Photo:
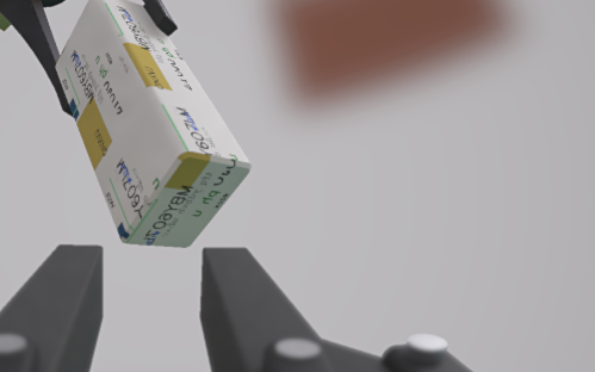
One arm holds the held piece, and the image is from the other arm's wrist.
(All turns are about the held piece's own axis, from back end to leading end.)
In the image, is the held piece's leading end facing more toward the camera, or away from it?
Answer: Toward
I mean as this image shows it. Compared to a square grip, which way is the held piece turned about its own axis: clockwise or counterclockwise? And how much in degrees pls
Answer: Counterclockwise, 21 degrees
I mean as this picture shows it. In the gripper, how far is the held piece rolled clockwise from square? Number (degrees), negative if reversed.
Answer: -21
